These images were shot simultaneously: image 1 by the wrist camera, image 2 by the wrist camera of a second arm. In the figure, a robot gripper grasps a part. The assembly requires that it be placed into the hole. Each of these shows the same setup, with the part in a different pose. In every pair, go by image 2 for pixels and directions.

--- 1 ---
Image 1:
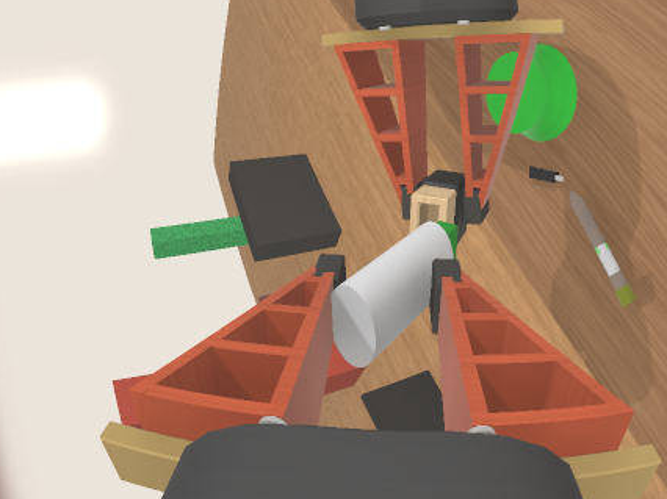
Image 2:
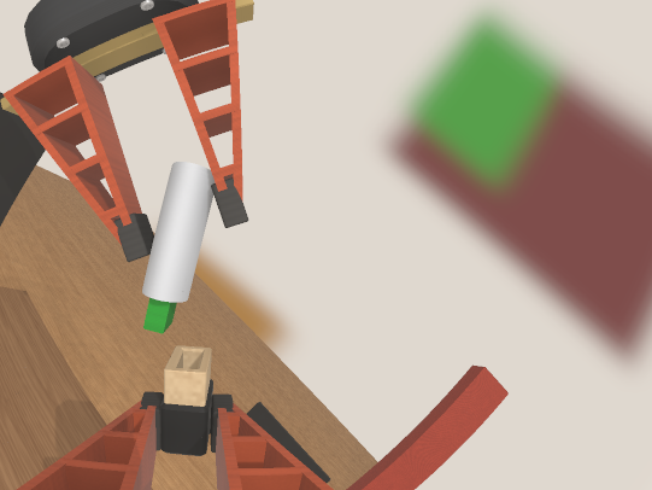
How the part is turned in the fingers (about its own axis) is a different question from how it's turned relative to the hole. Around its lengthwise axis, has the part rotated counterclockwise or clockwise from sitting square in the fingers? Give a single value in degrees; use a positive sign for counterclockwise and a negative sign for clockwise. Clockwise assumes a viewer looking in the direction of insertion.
2
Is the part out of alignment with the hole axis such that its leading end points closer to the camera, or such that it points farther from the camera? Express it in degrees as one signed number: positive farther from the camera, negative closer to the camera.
-2
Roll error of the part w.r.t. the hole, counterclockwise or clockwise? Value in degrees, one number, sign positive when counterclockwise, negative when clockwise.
0
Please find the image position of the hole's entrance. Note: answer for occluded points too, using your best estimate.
[189, 357]
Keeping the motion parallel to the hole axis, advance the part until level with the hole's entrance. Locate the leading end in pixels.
[158, 355]

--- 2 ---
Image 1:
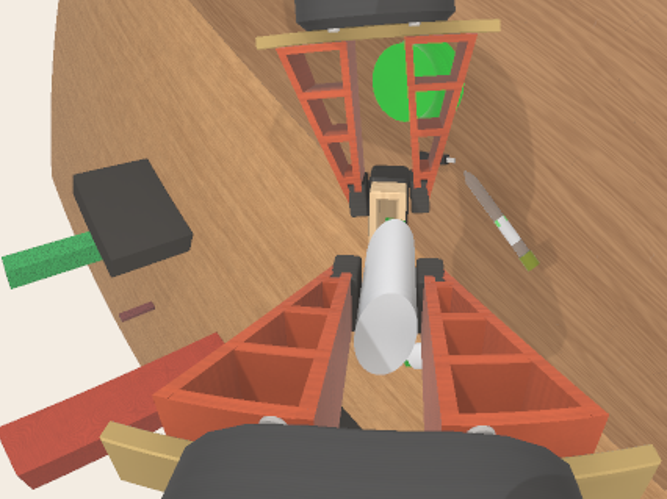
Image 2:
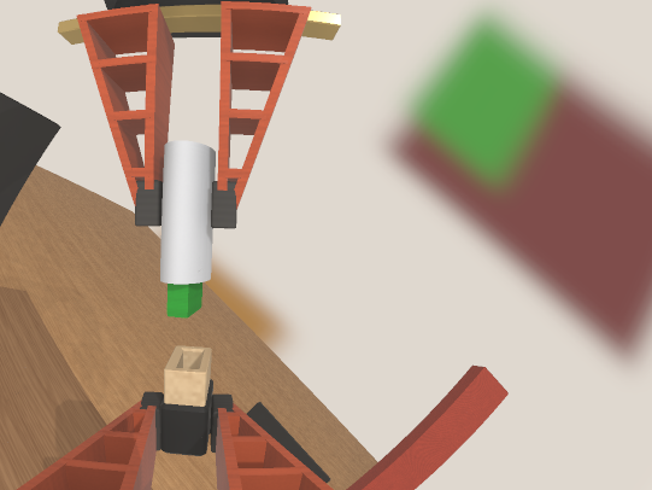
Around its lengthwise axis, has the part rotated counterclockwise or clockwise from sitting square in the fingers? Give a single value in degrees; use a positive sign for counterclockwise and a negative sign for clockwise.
-9
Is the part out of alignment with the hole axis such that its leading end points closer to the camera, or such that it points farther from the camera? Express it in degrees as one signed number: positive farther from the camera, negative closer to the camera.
-1
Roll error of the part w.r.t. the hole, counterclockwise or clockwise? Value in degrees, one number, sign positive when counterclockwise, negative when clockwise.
-9
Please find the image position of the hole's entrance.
[189, 357]
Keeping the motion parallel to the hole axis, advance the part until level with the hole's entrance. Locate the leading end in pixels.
[184, 358]
